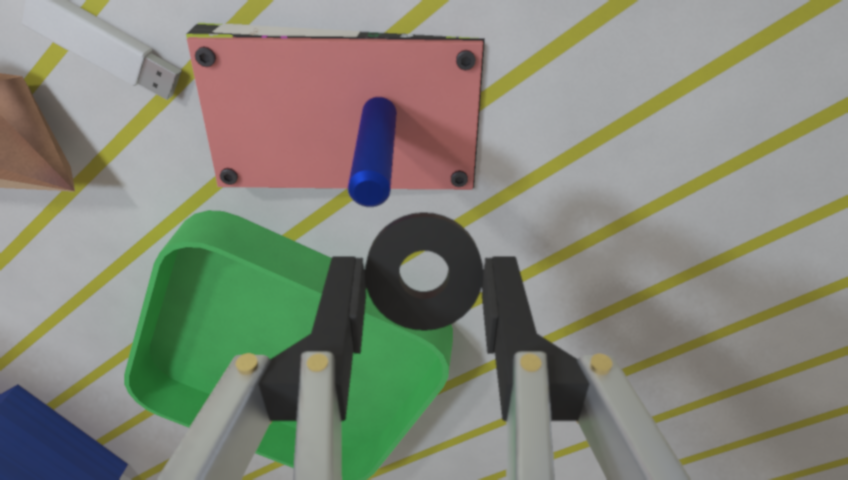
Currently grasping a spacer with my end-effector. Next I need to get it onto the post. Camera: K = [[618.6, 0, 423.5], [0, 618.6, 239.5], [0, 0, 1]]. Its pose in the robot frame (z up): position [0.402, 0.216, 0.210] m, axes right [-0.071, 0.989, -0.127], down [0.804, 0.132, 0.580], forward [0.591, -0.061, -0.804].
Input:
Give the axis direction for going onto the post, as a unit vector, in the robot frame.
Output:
[0.01, -0.13, -0.99]
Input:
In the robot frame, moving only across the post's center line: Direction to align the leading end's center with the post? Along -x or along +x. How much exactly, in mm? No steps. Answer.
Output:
12 mm -x
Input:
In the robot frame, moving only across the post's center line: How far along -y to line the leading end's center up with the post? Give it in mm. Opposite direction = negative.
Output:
+16
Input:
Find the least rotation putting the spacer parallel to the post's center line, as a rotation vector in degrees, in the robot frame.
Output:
[-1, 21, -3]
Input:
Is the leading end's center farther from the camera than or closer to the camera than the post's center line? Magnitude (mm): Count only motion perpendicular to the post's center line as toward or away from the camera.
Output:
12 mm farther
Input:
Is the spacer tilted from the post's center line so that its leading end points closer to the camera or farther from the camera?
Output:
Farther
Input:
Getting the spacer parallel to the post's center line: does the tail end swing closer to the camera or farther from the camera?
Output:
Farther
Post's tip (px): (368, 193)
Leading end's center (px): (423, 268)
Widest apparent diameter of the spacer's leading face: 115 px
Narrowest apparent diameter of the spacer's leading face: 109 px
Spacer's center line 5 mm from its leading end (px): (424, 273)
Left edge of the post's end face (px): (353, 192)
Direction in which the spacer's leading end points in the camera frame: [-0.01, -0.25, 0.97]
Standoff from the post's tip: 17 mm
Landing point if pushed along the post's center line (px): (423, 232)
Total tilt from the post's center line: 21.3 degrees
